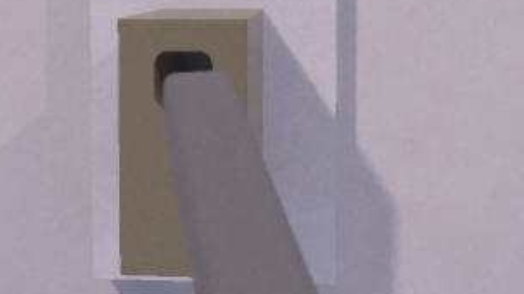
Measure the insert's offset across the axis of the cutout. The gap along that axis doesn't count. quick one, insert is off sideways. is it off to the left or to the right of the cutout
to the right
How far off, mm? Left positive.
-7.6 mm
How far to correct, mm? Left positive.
7.6 mm
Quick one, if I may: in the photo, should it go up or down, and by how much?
Down, 1.3 mm
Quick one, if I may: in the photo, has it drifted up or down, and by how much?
Up, 1.3 mm
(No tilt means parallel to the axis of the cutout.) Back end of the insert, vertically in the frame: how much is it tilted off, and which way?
12.7°, down
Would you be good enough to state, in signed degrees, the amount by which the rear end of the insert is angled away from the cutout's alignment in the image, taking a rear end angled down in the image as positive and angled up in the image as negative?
+12.7°
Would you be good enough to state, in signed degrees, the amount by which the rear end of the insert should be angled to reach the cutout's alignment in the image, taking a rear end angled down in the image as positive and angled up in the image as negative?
-12.7°
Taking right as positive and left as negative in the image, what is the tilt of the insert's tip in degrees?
-12.7°
